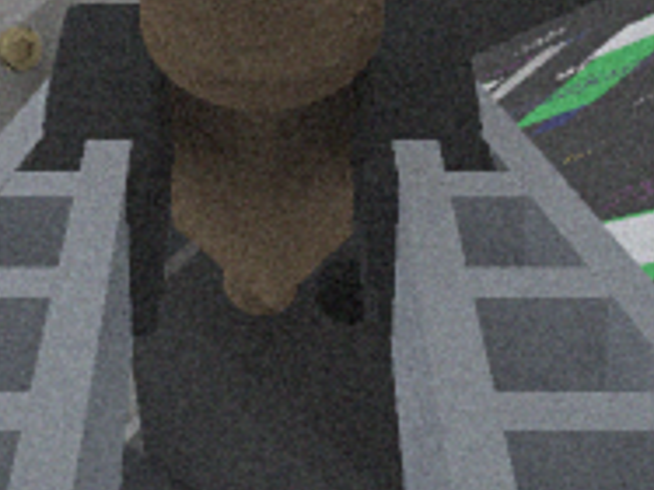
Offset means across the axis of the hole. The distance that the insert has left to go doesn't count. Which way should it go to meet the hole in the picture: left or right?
Right
